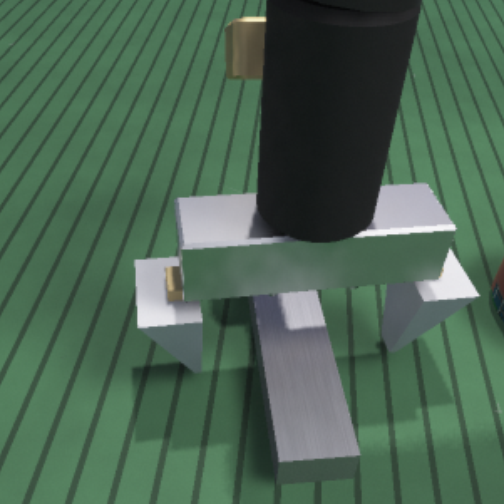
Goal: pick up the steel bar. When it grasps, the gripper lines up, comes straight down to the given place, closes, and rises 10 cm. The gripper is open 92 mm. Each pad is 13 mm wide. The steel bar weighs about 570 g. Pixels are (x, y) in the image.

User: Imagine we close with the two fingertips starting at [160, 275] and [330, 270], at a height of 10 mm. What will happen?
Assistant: It swings in the fingers, since they grip too far from its center of mass.
